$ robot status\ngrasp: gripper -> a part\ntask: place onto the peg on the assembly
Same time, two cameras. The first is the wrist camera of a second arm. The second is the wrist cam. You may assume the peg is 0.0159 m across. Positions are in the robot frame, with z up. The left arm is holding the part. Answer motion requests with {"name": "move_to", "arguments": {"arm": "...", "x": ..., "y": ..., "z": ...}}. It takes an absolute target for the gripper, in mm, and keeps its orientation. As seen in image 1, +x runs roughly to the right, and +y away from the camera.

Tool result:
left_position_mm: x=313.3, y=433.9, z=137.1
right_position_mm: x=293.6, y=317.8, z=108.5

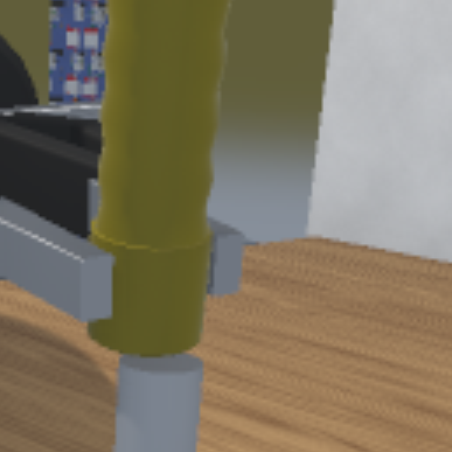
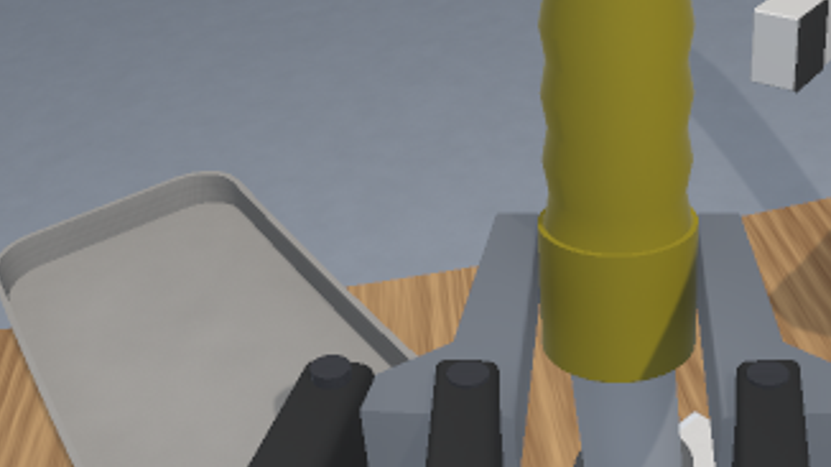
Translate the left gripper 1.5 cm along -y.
{"name": "move_to", "arguments": {"arm": "left", "x": 313.3, "y": 418.9, "z": 137.1}}
